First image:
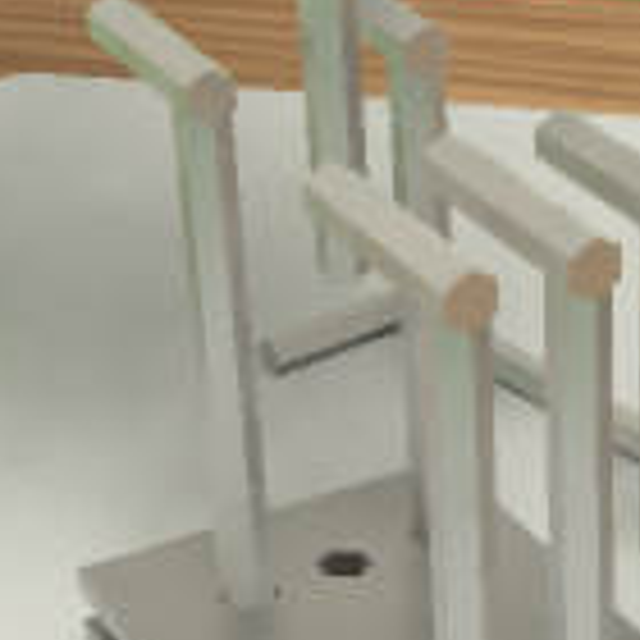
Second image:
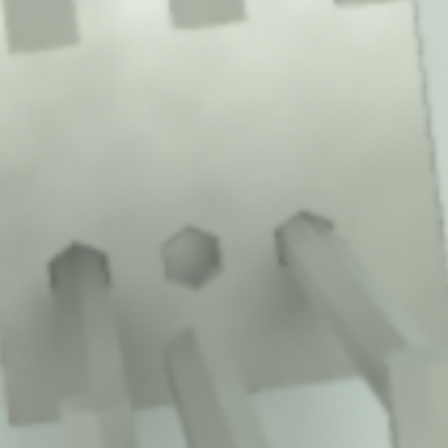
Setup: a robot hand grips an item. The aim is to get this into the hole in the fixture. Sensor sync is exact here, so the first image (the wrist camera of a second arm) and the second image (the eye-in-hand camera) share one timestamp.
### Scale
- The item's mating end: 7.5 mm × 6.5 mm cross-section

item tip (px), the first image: (345, 271)
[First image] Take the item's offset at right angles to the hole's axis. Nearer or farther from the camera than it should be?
farther
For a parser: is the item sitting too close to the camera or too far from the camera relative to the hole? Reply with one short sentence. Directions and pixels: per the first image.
It is too far from the camera.
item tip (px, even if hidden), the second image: (195, 357)
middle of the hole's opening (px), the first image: (344, 561)
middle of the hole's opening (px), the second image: (193, 258)
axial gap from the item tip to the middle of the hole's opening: 44 mm
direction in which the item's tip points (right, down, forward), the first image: [0.00, 0.86, 0.51]
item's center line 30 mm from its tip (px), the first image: (331, 59)
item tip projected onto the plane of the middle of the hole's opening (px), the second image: (166, 273)
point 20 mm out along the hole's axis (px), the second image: (207, 291)
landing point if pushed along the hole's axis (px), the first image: (363, 549)
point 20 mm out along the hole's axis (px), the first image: (336, 440)
